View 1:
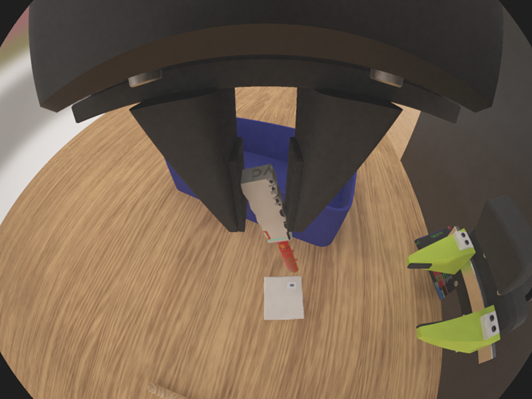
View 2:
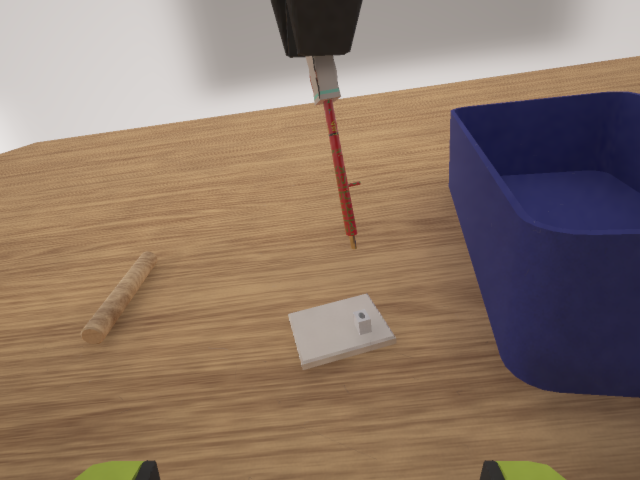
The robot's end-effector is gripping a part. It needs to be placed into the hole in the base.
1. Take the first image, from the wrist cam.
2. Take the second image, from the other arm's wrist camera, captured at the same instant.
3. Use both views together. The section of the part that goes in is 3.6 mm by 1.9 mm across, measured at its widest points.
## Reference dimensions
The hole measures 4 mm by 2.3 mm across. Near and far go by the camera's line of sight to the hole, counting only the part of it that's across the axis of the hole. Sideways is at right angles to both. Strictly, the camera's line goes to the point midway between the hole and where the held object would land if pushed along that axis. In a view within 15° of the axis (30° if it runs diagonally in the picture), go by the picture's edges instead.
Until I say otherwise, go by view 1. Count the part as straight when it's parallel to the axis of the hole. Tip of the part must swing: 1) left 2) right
1

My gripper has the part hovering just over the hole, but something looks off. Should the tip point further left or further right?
Further left.

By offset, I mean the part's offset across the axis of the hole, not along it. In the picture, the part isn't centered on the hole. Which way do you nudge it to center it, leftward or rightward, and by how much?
Rightward, 2 mm

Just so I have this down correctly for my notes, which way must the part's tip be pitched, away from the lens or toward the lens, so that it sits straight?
Toward

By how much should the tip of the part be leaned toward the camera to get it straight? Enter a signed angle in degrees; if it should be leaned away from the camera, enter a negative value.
6.3°
